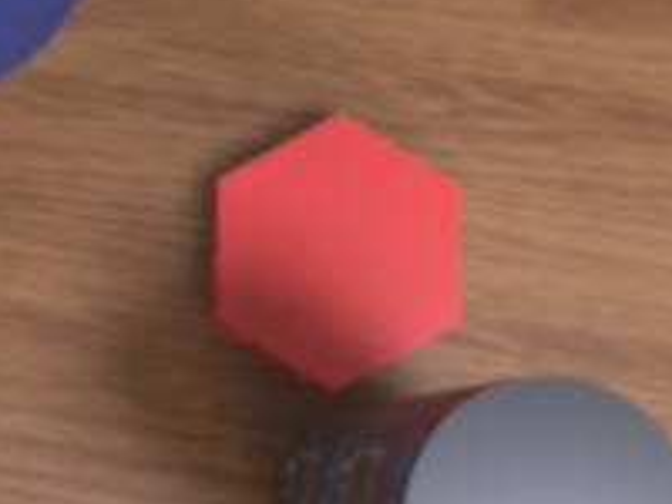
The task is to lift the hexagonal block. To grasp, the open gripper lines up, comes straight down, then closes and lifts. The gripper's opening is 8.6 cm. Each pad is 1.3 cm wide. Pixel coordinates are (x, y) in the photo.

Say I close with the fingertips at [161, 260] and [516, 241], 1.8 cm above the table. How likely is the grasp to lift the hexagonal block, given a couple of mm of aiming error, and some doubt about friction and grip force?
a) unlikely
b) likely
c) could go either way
a
